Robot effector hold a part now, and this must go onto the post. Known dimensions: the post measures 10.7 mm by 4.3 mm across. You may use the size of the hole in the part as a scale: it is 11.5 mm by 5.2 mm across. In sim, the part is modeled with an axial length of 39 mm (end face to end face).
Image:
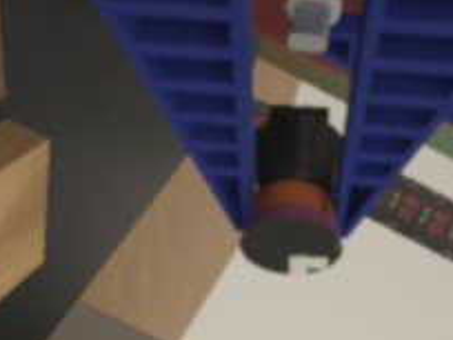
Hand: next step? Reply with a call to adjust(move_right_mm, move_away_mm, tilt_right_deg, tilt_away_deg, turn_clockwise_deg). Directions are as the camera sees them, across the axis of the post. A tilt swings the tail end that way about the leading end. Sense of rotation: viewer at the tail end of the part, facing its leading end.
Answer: adjust(-1.1, -4.0, -4, -12, 1)

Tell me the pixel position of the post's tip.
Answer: (307, 42)

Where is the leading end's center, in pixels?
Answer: (299, 118)

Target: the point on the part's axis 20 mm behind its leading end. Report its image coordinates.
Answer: (295, 182)

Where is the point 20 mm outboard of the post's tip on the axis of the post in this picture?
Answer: (300, 83)

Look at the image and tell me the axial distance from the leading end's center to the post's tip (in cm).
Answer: 2.87

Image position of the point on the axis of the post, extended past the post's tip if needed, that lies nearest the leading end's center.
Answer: (297, 102)

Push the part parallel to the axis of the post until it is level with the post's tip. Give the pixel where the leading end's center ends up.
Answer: (308, 58)

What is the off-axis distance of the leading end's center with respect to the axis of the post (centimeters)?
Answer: 0.41

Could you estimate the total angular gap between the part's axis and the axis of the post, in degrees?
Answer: 13
